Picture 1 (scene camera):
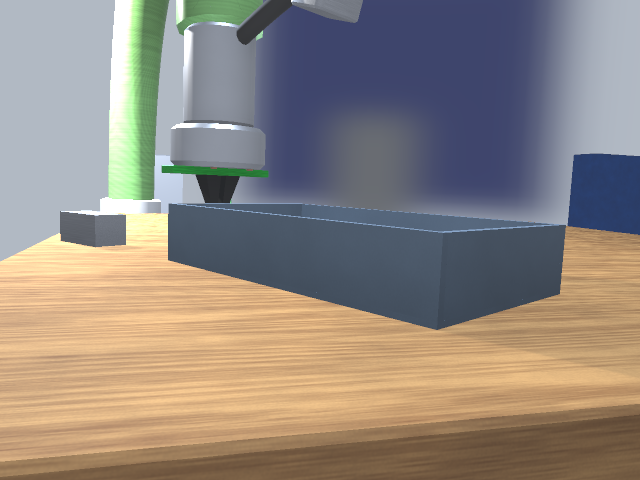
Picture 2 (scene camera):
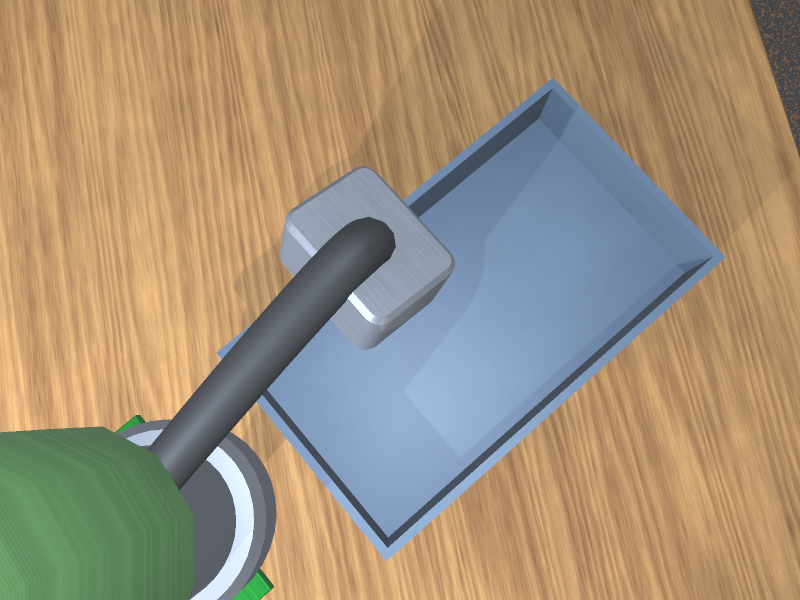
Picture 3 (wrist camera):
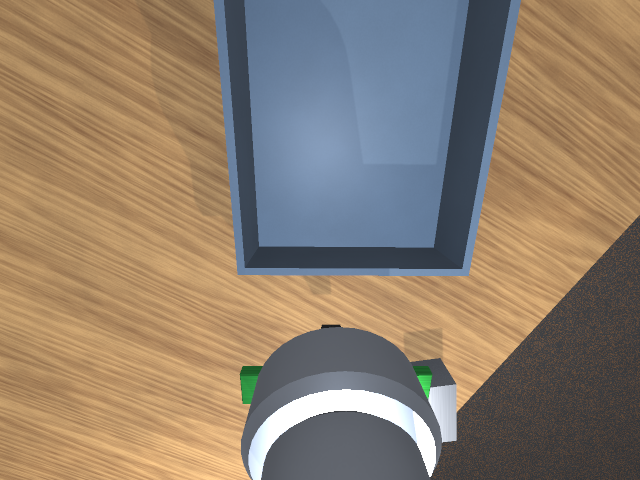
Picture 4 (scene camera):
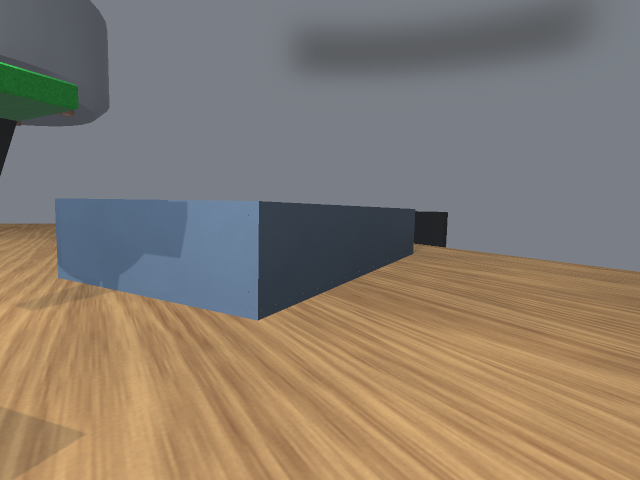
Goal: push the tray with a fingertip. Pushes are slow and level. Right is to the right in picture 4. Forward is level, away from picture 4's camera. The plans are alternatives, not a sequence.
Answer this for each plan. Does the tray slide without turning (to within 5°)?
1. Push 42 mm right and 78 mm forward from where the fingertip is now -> Yes.
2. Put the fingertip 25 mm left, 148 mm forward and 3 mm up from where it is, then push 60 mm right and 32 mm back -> No.
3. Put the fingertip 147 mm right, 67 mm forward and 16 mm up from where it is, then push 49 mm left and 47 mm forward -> Yes.
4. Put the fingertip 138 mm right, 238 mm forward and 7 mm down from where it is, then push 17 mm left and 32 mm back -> Yes.
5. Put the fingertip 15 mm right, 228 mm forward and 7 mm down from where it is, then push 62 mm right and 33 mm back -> No.
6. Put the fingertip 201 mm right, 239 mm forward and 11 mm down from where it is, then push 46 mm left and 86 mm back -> No.
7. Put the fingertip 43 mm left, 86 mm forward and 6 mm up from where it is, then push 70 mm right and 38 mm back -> No.
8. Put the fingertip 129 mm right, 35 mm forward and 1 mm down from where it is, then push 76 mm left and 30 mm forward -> No.
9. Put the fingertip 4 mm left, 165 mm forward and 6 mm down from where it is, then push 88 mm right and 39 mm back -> Yes.
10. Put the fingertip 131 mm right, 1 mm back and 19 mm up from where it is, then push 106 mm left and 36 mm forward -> No.
